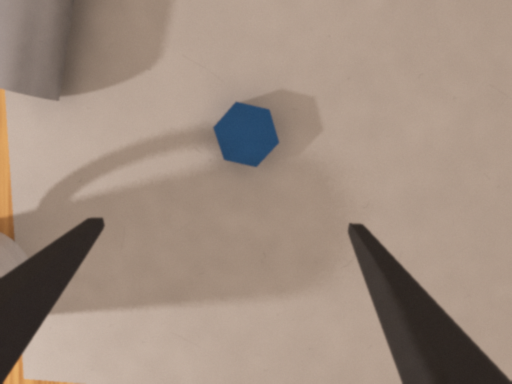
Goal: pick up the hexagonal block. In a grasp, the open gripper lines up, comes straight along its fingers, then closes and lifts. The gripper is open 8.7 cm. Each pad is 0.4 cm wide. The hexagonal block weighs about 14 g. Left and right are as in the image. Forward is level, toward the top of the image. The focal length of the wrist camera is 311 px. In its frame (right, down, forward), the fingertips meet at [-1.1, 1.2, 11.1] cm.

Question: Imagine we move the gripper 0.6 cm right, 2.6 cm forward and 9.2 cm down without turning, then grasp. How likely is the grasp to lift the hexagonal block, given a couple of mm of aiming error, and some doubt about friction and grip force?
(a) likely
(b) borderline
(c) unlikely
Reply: b

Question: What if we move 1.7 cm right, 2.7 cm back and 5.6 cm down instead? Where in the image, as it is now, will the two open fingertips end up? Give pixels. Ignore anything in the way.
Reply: [187, 239] and [346, 242]

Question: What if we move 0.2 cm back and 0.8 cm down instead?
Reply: [115, 220] and [341, 225]

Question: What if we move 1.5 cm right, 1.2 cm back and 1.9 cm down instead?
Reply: [163, 235] and [368, 240]

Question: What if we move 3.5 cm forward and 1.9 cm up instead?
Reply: [58, 120] and [375, 127]

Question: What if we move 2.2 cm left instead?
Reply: [40, 221] and [285, 227]

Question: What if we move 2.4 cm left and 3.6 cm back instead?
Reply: [48, 313] and [278, 318]

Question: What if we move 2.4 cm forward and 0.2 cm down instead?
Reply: [99, 152] and [350, 157]
